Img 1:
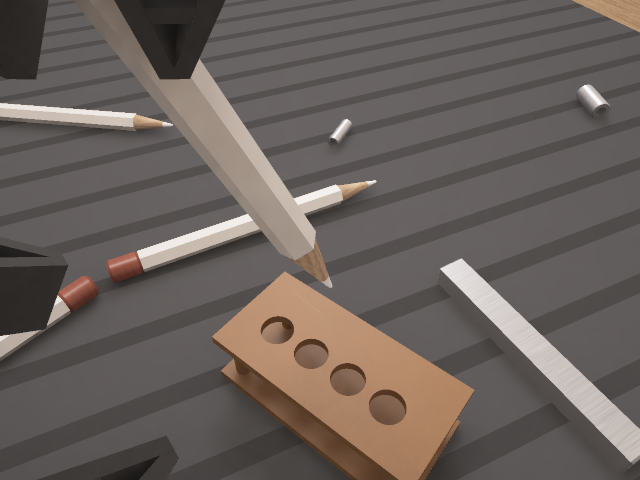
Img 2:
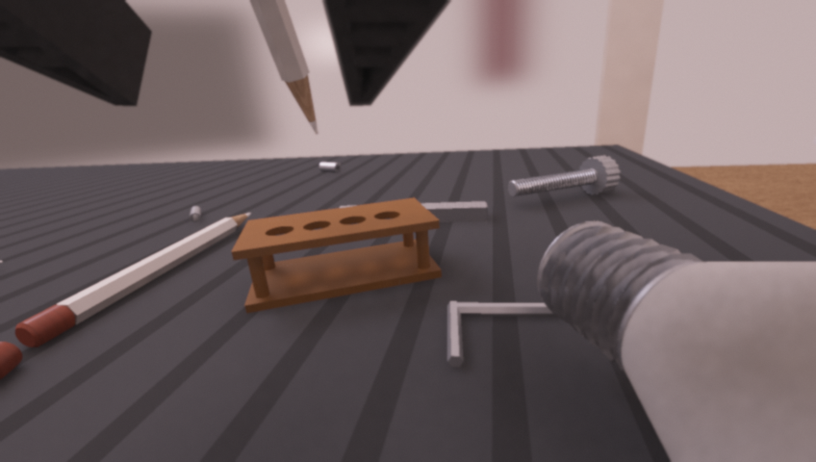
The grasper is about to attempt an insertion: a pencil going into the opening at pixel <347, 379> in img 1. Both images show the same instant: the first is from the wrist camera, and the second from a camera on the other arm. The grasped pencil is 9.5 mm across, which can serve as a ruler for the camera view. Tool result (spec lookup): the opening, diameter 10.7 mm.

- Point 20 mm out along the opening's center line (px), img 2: (346, 170)
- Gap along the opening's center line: 34.2 mm
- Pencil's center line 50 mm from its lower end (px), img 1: (233, 156)
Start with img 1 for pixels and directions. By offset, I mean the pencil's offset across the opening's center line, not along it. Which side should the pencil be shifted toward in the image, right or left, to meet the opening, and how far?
Right, 6.1 mm
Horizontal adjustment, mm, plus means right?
6.1 mm
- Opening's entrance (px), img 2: (352, 220)
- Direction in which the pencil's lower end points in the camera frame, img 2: [0.18, 0.74, 0.65]
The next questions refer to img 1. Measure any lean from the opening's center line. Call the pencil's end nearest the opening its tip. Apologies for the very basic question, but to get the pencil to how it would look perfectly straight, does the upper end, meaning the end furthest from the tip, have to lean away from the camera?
Yes
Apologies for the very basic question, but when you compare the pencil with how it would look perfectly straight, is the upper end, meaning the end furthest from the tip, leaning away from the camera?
No
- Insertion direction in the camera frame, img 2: [0.07, 0.94, 0.32]
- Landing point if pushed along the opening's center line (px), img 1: (328, 357)
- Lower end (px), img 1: (330, 286)
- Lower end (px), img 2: (317, 133)
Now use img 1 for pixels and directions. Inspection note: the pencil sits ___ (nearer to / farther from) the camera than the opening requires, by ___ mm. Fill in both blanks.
Farther from, 6.7 mm
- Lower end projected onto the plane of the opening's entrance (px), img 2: (330, 221)
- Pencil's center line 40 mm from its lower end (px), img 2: (271, 11)
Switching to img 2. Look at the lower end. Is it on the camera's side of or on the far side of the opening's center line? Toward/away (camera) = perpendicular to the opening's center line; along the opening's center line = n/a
Far side
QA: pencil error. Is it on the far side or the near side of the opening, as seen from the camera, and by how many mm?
Far side, 1.8 mm
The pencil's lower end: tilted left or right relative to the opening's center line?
Right
